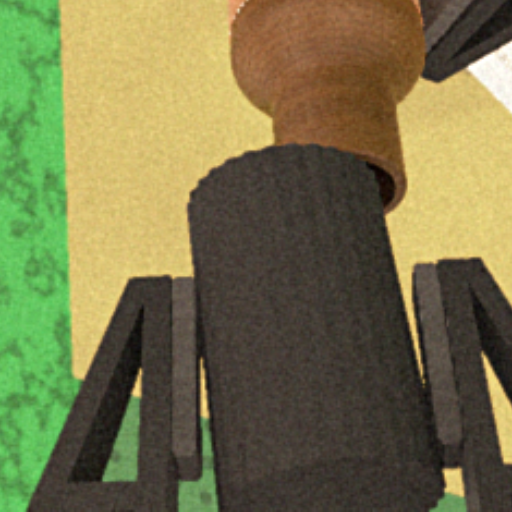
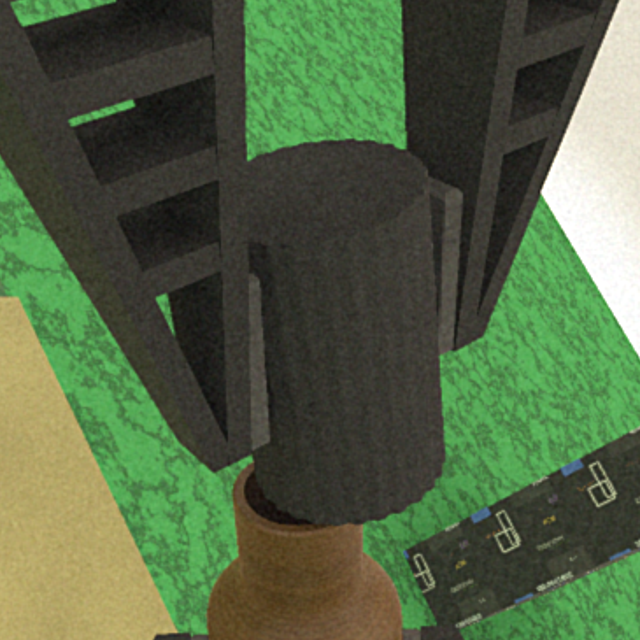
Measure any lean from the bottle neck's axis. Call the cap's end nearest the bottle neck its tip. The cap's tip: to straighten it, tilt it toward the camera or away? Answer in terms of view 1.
Away, by 3°.
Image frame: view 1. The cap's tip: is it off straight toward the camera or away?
Toward, by 3°.
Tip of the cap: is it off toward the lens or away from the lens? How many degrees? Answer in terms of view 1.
Toward the lens, 3°
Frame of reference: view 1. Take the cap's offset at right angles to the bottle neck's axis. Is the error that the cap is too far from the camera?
No
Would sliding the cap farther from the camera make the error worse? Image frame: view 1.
No
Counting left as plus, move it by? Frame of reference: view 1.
-5.8 mm
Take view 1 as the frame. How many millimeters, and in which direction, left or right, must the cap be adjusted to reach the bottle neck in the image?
5.8 mm, right
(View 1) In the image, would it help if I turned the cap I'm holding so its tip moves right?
Yes
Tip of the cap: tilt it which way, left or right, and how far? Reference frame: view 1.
5° to the right
